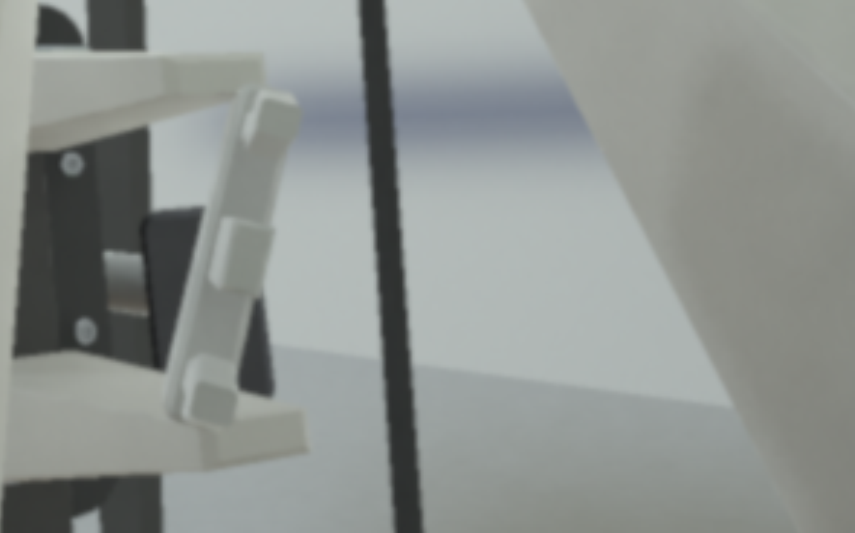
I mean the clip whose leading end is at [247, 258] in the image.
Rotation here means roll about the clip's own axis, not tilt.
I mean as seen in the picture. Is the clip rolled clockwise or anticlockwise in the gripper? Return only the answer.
Clockwise
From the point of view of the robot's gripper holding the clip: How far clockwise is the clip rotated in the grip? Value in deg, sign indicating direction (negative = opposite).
-20
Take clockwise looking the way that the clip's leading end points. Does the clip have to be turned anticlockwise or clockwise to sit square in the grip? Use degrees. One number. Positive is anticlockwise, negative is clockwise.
-20
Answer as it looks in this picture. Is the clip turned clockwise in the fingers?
Yes
